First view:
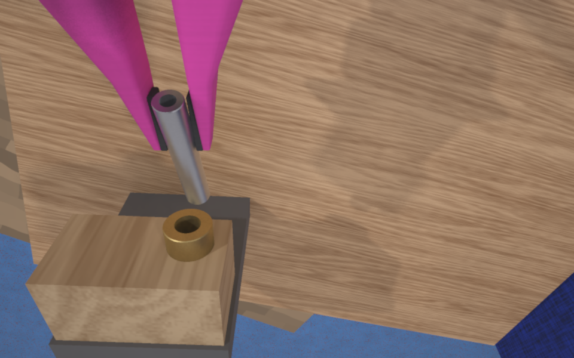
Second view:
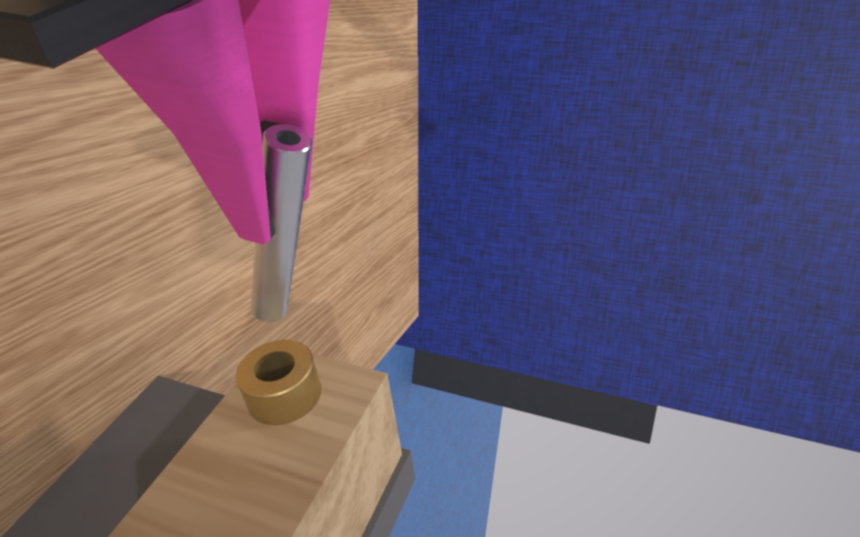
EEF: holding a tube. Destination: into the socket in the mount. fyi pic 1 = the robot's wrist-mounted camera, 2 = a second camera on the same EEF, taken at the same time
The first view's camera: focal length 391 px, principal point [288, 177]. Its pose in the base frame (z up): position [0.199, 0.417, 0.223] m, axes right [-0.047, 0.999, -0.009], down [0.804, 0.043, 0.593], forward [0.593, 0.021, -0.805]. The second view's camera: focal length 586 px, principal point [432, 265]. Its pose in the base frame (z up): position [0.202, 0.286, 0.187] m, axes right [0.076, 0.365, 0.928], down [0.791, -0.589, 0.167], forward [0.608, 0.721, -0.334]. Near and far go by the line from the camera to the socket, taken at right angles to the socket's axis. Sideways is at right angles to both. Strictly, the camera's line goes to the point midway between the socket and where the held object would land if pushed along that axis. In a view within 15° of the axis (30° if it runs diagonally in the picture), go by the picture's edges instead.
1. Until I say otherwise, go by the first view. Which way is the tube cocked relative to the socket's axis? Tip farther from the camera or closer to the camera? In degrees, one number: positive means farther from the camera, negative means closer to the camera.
20

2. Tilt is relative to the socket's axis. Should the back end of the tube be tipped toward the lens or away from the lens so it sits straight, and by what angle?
Away from the lens, 20°

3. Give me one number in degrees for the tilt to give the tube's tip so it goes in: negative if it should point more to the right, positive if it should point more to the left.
+6°

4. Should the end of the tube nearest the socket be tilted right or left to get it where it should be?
left

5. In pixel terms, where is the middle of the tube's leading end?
[198, 194]

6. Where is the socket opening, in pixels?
[187, 224]

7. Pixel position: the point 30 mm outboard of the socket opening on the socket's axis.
[179, 170]

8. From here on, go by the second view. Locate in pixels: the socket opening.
[274, 366]

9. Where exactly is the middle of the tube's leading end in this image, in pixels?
[269, 307]

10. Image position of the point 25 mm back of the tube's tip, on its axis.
[276, 245]

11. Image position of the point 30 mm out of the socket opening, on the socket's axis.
[246, 286]

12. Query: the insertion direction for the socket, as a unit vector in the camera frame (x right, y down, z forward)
[0.08, 0.79, 0.61]

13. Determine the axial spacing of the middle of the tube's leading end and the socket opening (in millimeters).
17

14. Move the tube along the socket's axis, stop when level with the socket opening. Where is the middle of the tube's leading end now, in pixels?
[283, 350]

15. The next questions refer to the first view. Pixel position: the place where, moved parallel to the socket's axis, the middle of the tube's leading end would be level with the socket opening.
[201, 223]

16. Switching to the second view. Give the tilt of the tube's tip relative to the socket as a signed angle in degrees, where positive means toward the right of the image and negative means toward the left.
-14°

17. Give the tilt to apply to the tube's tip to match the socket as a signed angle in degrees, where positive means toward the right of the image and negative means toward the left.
+14°
